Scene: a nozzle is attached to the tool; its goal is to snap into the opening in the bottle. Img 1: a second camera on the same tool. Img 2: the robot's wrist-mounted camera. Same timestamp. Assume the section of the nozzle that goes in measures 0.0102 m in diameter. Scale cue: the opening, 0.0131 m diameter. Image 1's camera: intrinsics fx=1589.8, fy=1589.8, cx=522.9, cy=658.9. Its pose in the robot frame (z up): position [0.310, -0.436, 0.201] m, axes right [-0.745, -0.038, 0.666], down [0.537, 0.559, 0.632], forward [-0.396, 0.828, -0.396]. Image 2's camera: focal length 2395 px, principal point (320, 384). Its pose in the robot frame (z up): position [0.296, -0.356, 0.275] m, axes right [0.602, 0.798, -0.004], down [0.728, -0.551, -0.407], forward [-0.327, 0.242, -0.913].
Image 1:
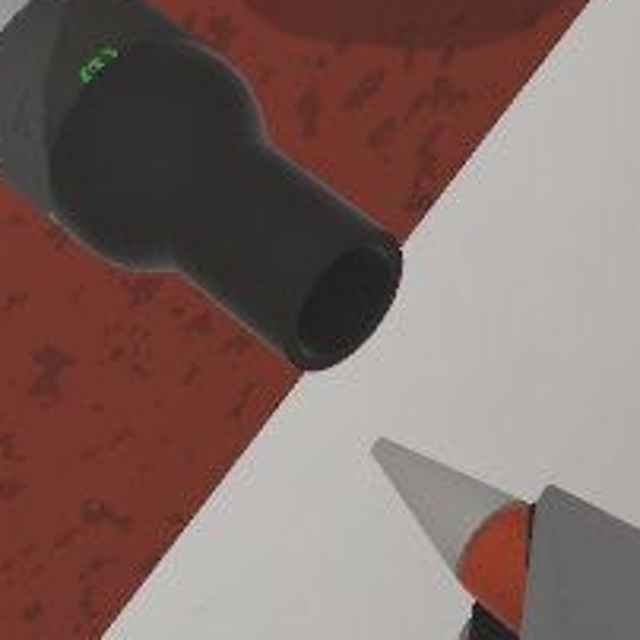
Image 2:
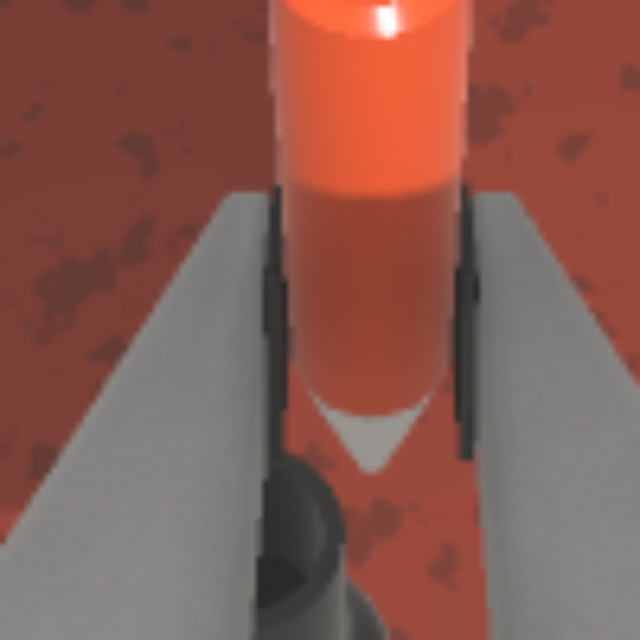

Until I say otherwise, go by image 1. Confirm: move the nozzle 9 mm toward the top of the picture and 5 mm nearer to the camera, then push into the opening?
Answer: Not yet. Tilt the nozzle's back end 2 degrees further from the camera, pivoting on its leading end. Then make that move, and push it straight in.
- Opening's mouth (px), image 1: (344, 302)
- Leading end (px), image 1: (378, 446)
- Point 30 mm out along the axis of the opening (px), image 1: (564, 473)
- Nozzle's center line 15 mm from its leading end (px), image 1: (481, 532)
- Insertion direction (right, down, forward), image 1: [-0.73, -0.61, 0.32]
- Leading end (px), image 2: (371, 459)
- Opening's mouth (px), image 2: (238, 534)
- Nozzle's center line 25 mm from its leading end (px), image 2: (370, 292)
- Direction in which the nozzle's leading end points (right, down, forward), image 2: [0.02, 0.46, 0.89]
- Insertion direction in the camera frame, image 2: [0.02, 0.49, 0.87]
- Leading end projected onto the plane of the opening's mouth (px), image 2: (371, 523)
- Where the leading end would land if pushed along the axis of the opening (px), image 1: (308, 389)
